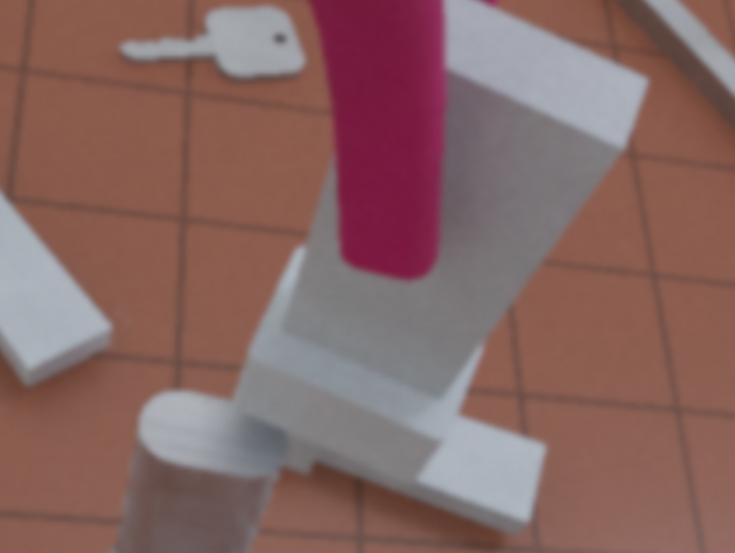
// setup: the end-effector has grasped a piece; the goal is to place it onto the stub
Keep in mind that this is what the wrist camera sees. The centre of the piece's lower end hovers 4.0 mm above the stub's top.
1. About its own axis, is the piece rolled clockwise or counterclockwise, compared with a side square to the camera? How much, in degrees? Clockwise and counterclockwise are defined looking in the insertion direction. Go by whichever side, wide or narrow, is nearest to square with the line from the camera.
2.7° counterclockwise
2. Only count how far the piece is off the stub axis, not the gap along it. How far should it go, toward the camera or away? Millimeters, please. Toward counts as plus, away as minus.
+9.2 mm
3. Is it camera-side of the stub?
No.
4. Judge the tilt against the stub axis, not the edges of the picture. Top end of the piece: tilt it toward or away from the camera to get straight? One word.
away
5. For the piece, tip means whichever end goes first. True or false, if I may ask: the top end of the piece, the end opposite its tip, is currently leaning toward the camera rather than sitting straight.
True
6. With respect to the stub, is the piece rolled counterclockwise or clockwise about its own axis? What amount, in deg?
13.0° clockwise
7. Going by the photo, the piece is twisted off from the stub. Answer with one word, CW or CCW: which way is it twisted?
CW
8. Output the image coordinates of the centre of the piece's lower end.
(345, 393)
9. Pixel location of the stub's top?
(214, 433)
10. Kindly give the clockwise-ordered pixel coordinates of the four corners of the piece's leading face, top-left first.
(279, 301), (455, 380), (413, 488), (229, 407)
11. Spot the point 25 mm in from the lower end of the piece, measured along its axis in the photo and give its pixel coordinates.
(393, 295)
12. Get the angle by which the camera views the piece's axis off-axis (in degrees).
27.2
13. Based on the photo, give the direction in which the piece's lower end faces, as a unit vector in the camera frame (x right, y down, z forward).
[-0.22, 0.39, 0.90]
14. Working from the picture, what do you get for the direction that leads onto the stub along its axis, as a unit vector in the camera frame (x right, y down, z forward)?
[-0.24, 0.49, 0.84]
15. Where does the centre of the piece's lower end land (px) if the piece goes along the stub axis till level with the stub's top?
(338, 410)
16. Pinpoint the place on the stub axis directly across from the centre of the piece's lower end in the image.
(219, 417)
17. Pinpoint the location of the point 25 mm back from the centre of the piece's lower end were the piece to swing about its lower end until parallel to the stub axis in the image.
(397, 271)
